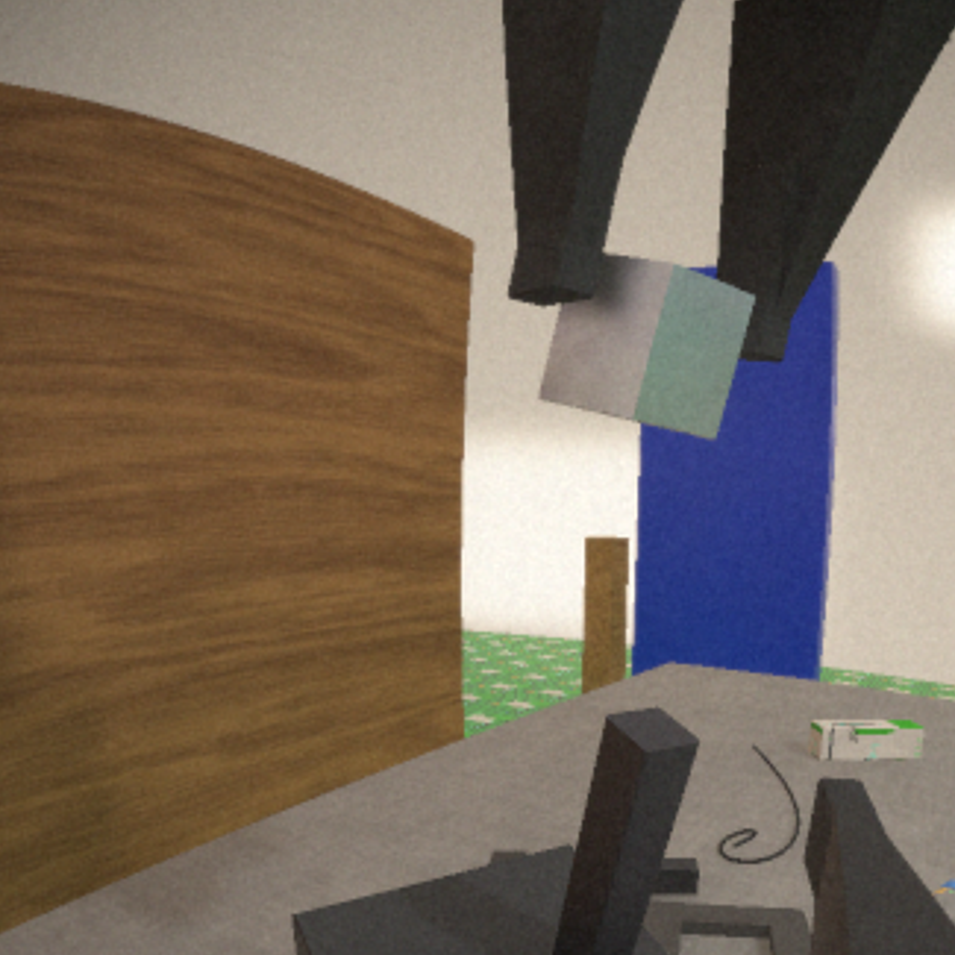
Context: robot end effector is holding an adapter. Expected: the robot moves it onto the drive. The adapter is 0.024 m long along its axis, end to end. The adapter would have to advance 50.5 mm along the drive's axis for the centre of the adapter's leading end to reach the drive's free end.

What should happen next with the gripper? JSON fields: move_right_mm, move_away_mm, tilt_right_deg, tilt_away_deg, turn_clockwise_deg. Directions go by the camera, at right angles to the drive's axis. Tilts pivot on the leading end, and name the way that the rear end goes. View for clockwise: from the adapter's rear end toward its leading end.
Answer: {"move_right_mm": 16.9, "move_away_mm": -5.8, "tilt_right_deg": -1, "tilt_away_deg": -3, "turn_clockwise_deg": -2}
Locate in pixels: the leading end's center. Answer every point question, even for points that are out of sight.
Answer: (623, 416)
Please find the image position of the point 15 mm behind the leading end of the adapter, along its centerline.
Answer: (646, 328)
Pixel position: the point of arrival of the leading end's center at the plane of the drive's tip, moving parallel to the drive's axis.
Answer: (564, 692)
